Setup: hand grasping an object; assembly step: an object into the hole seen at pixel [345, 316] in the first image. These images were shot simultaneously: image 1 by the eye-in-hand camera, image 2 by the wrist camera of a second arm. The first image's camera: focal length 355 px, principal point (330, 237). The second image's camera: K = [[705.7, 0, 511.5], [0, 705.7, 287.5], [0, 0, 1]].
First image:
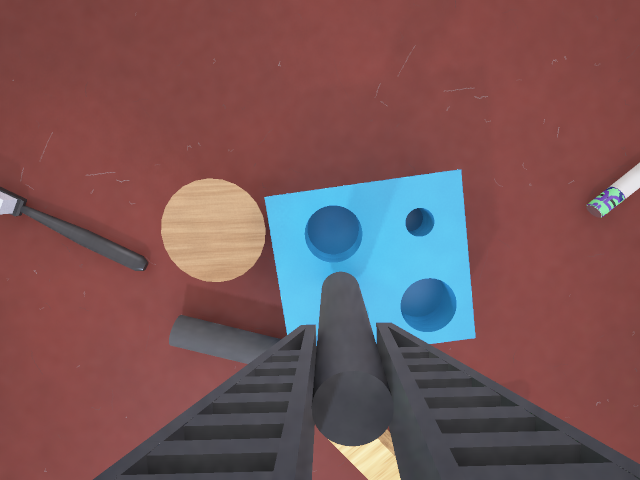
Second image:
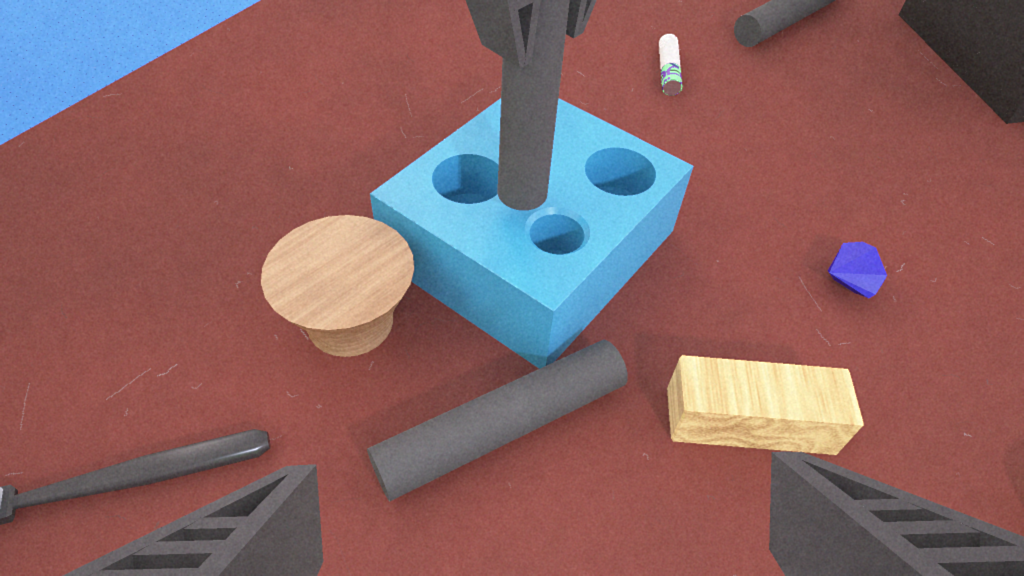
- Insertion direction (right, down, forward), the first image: [0.00, -0.14, 0.99]
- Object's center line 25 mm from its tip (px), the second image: (526, 138)
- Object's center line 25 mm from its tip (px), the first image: (342, 307)
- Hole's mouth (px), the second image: (557, 230)
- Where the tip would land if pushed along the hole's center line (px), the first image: (340, 285)
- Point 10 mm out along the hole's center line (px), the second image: (560, 210)
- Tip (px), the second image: (522, 192)
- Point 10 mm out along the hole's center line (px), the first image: (345, 324)
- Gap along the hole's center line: 8.6 mm
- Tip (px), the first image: (340, 290)
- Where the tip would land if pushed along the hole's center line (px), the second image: (521, 209)
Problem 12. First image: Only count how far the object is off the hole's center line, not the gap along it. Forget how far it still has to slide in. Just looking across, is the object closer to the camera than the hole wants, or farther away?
closer
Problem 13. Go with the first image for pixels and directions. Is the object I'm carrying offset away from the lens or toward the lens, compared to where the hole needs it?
It's offset toward the lens.
